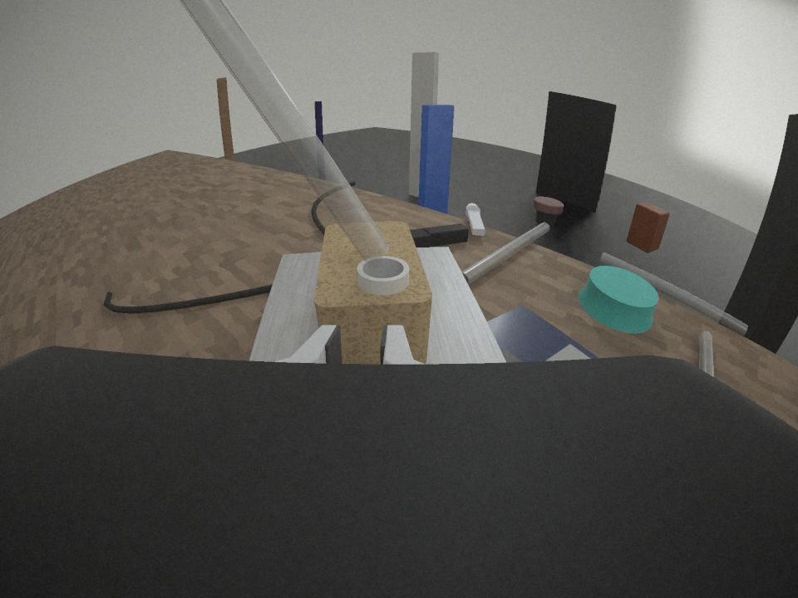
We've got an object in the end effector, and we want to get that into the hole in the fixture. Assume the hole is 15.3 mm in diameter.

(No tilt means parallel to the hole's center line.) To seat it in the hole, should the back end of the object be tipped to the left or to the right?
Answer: right

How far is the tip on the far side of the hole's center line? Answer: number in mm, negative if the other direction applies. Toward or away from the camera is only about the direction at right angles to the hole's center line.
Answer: 2.2

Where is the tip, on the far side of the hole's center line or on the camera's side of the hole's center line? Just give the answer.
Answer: Far side

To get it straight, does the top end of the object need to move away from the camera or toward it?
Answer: Away

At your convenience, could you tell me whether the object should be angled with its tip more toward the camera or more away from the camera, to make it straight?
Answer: Toward
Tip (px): (376, 253)
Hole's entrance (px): (383, 267)
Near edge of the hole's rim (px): (383, 278)
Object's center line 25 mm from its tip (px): (339, 199)
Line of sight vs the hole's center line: 61.1 degrees
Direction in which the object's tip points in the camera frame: [0.47, 0.66, 0.58]
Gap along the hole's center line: 5.0 mm
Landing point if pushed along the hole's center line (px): (376, 265)
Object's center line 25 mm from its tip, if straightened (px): (375, 187)
